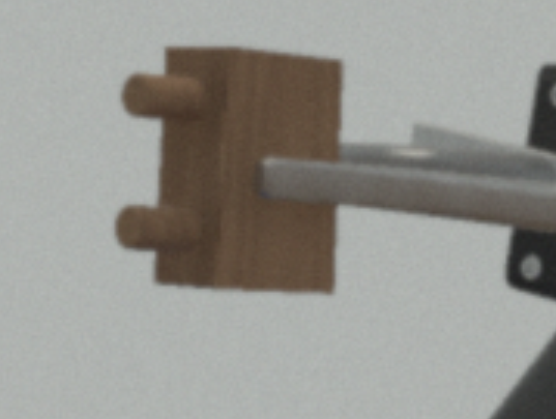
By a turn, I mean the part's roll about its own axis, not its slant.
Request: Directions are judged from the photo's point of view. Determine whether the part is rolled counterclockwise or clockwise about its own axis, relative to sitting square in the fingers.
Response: counterclockwise
